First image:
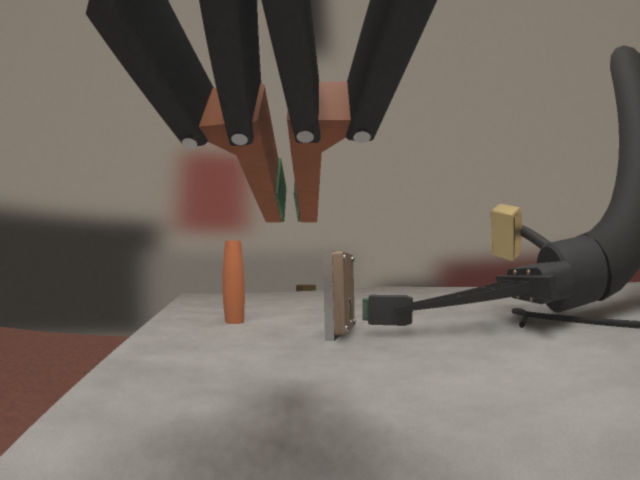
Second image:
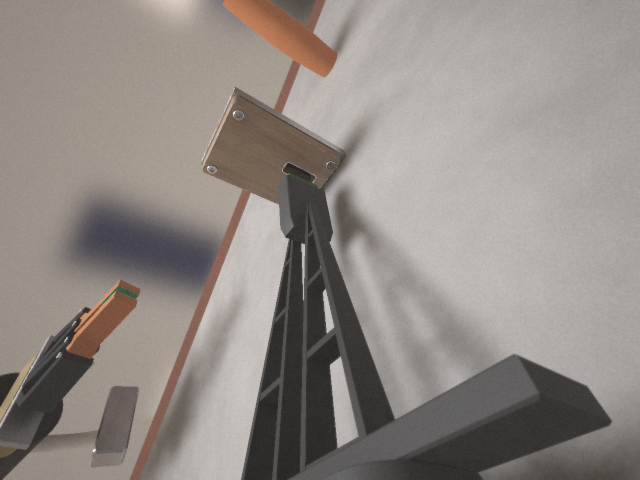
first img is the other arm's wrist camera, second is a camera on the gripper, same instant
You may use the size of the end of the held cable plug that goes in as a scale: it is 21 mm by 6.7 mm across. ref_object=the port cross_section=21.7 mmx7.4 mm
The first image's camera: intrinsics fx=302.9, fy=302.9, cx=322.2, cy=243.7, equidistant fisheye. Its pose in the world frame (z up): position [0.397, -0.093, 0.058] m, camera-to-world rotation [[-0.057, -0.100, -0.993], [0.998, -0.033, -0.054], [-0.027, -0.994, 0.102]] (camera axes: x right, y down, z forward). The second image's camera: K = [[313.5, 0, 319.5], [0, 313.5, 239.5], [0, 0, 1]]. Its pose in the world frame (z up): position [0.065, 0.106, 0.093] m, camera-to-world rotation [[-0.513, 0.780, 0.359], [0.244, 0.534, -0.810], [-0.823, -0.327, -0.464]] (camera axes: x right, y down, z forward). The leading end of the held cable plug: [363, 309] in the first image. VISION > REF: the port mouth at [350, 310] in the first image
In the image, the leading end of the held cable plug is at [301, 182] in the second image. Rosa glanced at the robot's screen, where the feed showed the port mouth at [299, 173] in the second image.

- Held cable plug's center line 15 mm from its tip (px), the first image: [378, 309]
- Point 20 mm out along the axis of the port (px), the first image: [371, 309]
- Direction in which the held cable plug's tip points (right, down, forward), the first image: [-0.94, 0.02, 0.34]
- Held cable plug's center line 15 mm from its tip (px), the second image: [303, 198]
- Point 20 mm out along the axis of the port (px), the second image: [302, 192]
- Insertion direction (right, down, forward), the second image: [-0.12, -0.69, 0.71]
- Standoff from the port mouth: 11.8 mm
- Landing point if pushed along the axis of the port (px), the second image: [299, 172]
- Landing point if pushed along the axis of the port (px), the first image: [350, 309]
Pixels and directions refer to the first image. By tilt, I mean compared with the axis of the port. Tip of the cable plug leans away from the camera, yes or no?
Yes
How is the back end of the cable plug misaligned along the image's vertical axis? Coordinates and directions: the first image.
Tilted down
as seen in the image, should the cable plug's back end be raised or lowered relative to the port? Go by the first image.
it should be raised.
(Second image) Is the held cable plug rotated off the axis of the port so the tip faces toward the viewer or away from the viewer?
Toward
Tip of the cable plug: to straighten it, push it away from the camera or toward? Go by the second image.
Away
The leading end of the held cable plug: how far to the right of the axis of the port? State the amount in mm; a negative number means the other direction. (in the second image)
+0.2
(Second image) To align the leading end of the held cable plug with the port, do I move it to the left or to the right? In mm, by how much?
0.2 mm left
